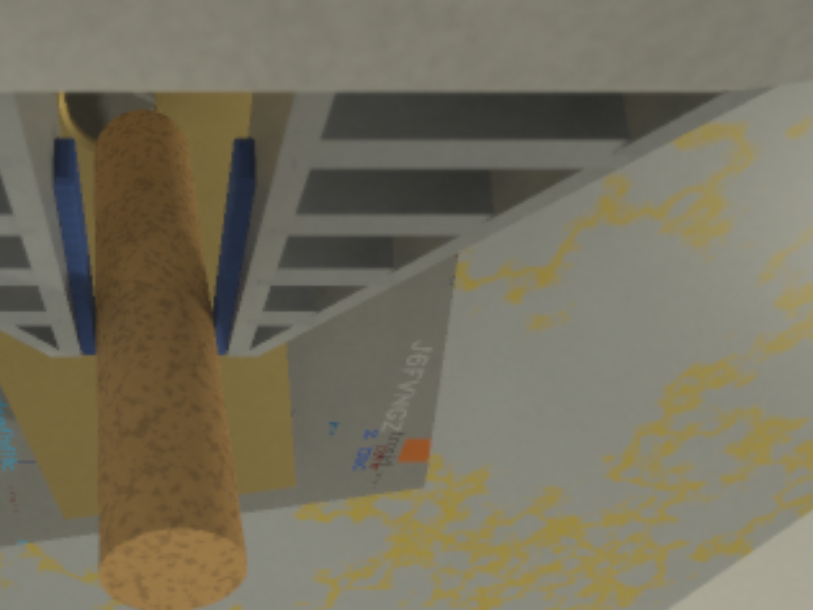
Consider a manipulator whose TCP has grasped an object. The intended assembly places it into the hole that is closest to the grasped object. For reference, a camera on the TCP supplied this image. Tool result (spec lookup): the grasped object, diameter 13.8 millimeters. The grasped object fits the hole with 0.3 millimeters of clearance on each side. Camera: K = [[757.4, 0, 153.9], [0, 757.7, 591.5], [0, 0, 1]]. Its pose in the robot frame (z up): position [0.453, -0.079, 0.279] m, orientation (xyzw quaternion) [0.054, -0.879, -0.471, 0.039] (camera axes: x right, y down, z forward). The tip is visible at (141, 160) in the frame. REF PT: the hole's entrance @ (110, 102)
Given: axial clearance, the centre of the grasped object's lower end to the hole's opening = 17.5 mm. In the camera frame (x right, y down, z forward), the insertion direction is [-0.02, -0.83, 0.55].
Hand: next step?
Move the object 4.8 mm to the left. Then slide it straight in.
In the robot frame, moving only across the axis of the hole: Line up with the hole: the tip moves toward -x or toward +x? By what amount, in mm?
4.7 mm +x
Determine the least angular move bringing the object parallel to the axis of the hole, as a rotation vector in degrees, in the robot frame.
[1, 2, 0]
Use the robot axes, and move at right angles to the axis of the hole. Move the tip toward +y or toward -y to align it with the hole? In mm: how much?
0.5 mm +y
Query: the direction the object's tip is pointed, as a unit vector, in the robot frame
[0.03, -0.01, -1.00]
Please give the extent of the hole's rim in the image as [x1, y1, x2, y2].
[64, 50, 156, 150]
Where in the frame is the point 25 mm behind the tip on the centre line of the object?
(149, 266)
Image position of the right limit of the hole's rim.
(156, 104)
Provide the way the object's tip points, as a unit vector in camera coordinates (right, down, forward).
[-0.05, -0.84, 0.54]
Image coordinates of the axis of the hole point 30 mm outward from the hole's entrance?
(107, 208)
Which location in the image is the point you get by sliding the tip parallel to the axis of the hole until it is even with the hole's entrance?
(140, 103)
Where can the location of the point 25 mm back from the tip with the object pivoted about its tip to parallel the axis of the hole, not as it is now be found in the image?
(143, 263)
